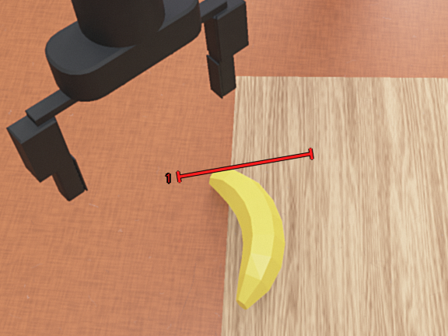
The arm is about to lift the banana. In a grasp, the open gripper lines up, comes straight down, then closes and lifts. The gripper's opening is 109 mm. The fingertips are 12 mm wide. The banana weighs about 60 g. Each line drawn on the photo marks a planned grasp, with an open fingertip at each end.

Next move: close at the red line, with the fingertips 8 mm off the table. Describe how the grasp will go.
It slips out as the fingers close.
